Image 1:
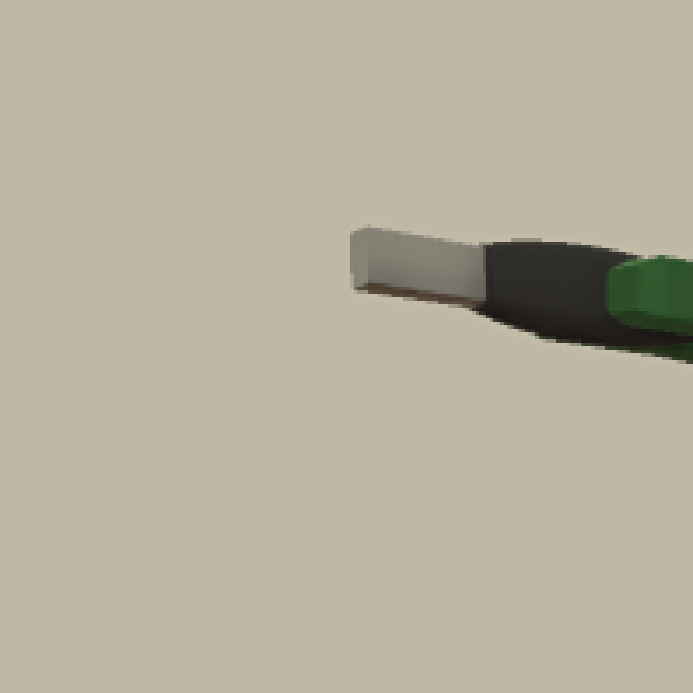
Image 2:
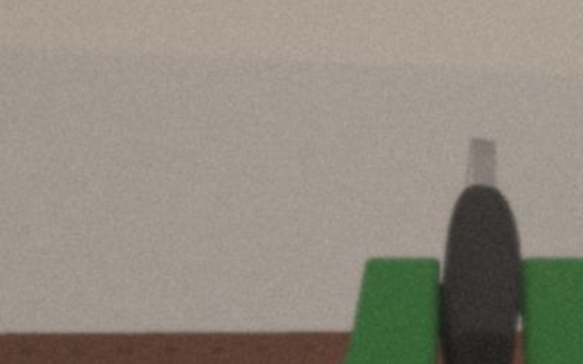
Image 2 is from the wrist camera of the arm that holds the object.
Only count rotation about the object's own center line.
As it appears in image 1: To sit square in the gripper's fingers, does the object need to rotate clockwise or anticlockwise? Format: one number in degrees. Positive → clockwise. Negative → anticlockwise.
6

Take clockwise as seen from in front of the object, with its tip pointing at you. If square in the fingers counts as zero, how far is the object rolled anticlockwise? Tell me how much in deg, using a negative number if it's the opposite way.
6

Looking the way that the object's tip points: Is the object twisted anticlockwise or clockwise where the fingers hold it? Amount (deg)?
clockwise, 6 degrees
